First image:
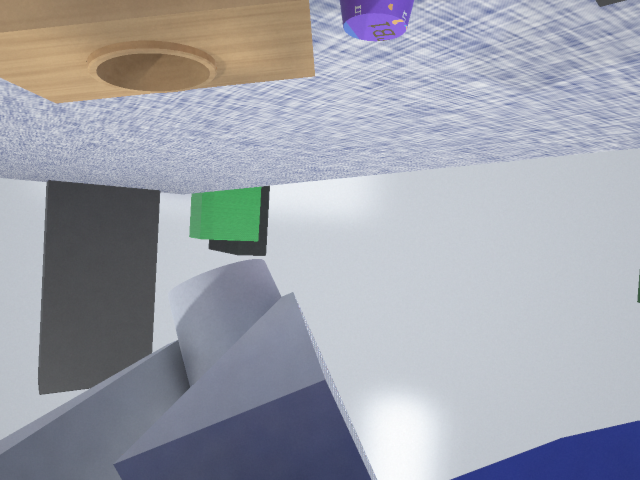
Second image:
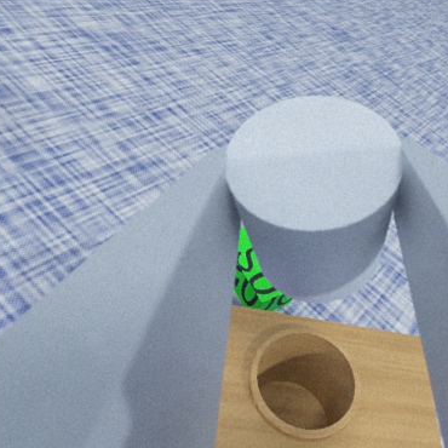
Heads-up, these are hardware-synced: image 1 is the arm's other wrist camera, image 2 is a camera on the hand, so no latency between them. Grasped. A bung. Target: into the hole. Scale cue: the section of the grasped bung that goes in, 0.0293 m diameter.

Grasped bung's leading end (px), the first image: [217, 278]
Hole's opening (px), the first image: [155, 74]
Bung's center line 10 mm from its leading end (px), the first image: [230, 313]
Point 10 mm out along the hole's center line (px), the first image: [159, 110]
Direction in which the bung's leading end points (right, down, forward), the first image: [-0.37, -0.91, 0.19]
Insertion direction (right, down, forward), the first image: [-0.10, -0.99, -0.02]
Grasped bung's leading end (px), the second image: [319, 244]
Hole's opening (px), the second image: [307, 377]
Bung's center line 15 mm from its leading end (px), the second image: [317, 203]
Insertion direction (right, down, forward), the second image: [-0.28, 0.77, 0.57]
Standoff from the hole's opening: 57.7 mm
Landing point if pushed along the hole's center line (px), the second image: [264, 382]
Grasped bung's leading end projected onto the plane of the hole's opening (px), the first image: [195, 65]
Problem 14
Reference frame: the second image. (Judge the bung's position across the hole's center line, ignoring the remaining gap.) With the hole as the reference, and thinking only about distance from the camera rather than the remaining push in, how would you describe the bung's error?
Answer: Closer to the camera than the target
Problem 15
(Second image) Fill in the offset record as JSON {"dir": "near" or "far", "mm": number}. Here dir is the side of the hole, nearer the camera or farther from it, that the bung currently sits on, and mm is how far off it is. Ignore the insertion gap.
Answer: {"dir": "near", "mm": 7.2}
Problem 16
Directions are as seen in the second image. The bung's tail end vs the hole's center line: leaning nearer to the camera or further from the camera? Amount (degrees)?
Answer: 17° nearer
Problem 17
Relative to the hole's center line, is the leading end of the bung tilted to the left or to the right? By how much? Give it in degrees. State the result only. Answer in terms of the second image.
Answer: 12° right
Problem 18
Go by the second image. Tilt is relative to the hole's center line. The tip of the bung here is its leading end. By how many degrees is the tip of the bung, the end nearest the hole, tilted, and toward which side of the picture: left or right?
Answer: 12° to the right
